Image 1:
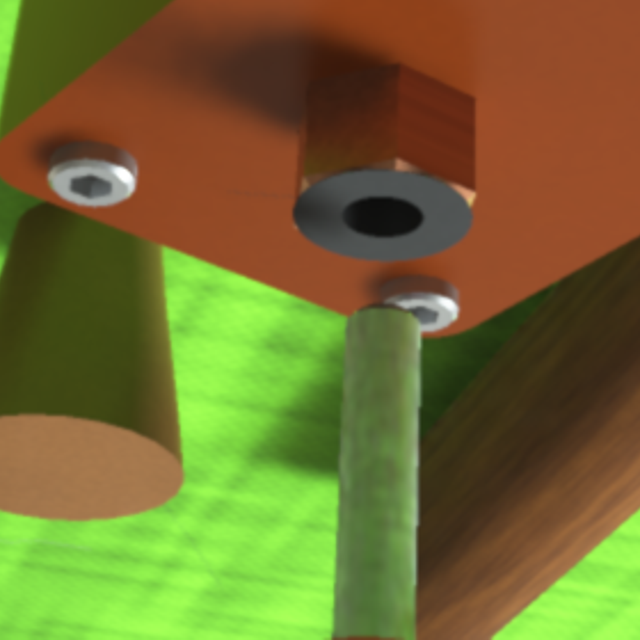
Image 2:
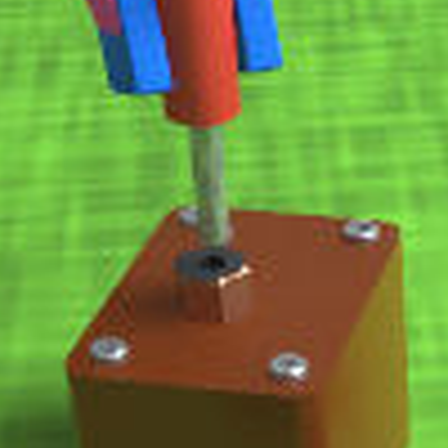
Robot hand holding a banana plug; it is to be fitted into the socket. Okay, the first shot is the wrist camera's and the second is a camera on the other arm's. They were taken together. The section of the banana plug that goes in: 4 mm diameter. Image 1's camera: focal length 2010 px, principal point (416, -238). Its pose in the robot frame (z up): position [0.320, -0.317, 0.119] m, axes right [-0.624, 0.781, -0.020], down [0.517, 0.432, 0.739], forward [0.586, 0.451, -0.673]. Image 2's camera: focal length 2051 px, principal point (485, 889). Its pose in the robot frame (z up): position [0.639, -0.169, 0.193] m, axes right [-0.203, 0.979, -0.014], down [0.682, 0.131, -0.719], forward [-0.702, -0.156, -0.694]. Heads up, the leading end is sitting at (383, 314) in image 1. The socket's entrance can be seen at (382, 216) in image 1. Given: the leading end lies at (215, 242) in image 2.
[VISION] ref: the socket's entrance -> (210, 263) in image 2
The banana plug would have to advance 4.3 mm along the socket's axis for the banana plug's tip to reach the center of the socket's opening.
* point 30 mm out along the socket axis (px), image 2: (184, 37)
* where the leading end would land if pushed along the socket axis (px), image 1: (385, 242)
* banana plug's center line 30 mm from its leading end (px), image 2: (193, 13)
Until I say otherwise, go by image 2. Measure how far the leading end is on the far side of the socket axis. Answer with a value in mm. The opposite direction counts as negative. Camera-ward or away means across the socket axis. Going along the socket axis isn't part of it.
-2.7
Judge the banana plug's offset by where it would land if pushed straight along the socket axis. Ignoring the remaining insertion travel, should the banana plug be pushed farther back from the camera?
Yes.
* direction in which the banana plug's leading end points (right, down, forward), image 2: [0.00, 0.69, 0.72]
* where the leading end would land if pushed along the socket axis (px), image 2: (219, 272)
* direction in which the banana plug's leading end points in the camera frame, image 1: [0.02, -0.77, 0.64]
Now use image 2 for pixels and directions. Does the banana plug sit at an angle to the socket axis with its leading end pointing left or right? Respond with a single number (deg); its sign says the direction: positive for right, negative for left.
-1
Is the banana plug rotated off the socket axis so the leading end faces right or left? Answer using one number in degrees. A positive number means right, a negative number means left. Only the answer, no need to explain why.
-1
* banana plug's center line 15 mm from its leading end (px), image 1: (374, 602)
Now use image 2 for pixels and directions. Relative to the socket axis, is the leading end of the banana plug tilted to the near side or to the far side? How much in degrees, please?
far side, 2°
